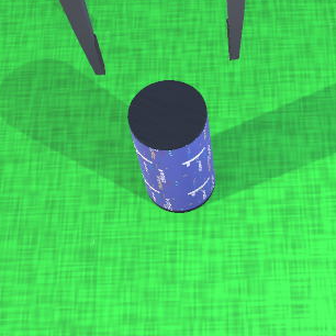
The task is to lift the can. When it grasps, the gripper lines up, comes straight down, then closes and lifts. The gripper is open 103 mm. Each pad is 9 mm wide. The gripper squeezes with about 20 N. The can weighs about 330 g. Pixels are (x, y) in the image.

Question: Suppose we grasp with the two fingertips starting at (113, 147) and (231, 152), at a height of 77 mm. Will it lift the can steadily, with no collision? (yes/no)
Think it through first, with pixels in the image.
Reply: Way in: clear.
The fingers overlap it by 45 mm from their tips.
Width at the pads: 64 mm
Once gripped, the pads press on it about 5° from head-on.
Weight: about 330 g
Center of mass: (174, 149), 9 mm horizontally from the middle of where it's gripped
The pads can hold that.
Answer: yes
